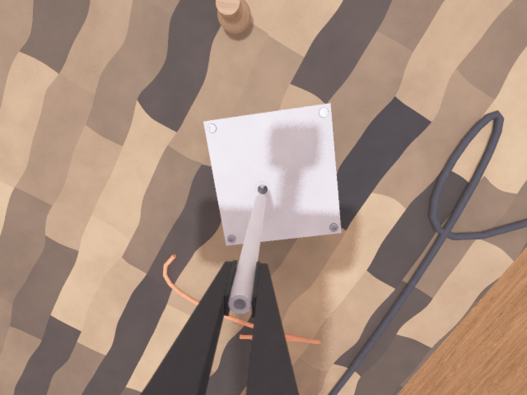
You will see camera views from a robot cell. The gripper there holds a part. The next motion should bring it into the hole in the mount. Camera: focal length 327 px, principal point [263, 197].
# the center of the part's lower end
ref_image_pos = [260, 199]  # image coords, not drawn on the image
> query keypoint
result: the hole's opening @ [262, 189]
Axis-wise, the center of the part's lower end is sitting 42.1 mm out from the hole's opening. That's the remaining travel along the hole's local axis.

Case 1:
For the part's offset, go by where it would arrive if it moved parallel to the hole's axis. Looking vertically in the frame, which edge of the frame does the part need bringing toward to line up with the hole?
The bottom edge
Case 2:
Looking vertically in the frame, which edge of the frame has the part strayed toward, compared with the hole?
The top edge
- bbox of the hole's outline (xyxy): [257, 184, 267, 194]
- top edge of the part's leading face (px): [260, 194]
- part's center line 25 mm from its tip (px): [258, 211]
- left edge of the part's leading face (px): [255, 199]
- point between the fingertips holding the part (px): [246, 270]
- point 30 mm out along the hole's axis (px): [260, 200]
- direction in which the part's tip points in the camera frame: [0.05, -0.27, 0.96]
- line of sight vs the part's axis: 16°
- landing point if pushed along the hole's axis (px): [264, 184]
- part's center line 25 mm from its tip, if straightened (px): [257, 211]
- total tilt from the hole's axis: 0°
